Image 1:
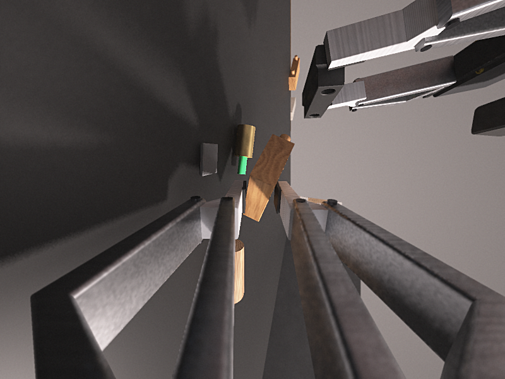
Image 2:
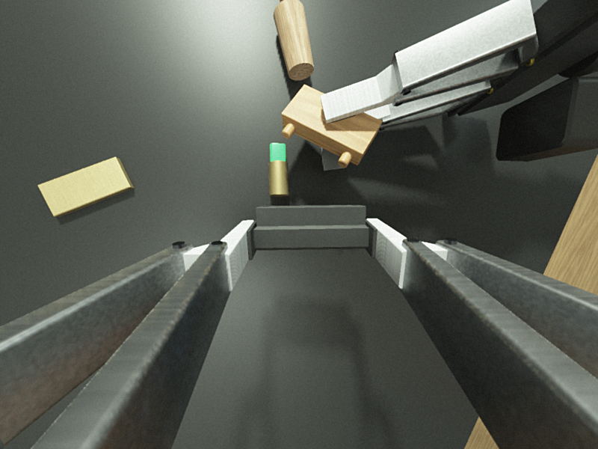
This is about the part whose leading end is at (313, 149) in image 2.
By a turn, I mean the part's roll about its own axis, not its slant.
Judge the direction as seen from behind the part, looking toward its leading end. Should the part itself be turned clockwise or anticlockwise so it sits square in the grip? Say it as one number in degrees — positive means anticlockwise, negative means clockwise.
6
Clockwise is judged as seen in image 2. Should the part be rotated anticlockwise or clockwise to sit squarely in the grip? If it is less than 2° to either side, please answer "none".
Clockwise
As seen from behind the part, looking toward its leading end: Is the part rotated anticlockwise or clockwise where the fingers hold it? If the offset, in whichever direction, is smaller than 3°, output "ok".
Clockwise
